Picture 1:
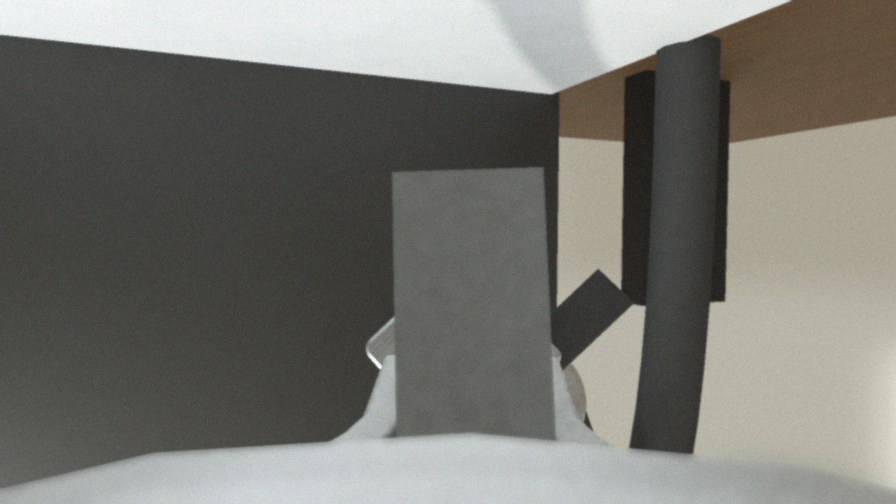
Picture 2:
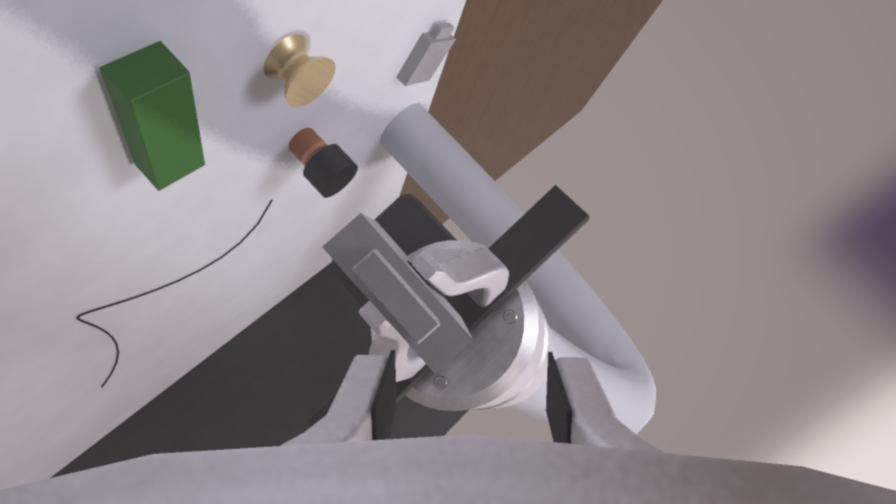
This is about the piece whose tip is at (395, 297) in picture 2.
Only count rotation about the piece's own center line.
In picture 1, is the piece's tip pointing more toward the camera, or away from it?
away
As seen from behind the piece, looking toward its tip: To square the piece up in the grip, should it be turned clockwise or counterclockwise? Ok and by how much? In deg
clockwise, 2 deg
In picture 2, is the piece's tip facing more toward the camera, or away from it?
toward
